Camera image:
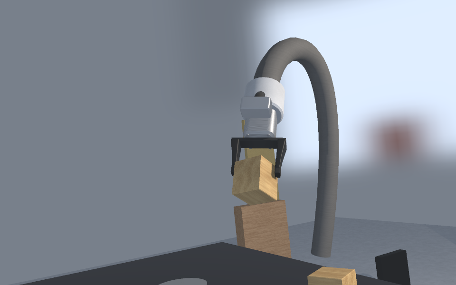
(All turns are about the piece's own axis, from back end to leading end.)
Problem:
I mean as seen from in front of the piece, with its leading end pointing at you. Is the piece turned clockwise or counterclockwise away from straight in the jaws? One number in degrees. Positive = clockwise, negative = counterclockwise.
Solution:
-27

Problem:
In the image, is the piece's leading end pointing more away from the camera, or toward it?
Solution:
toward

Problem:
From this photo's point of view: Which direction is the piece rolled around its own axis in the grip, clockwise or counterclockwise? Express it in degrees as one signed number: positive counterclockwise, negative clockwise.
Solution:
+27

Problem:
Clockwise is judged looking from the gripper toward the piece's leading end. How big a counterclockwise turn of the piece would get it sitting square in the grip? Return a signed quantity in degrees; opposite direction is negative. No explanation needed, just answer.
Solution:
+27

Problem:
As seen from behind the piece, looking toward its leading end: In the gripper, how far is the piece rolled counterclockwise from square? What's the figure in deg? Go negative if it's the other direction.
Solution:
-27
